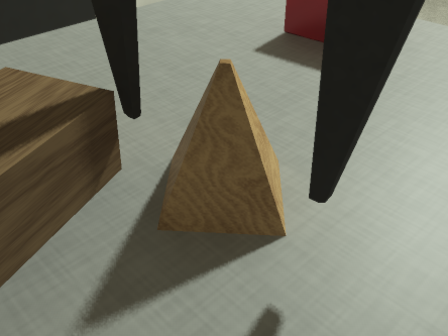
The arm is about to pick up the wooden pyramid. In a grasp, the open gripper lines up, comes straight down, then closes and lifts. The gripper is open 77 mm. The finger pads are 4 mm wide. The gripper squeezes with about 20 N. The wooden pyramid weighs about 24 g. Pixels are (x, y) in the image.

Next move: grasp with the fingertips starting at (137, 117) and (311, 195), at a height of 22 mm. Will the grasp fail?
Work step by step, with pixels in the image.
Way in: clear.
The fingers overlap it by 28 mm from their tips.
They meet a corner or a slope.
That's too steep for friction to hold.
Answer: Yes.
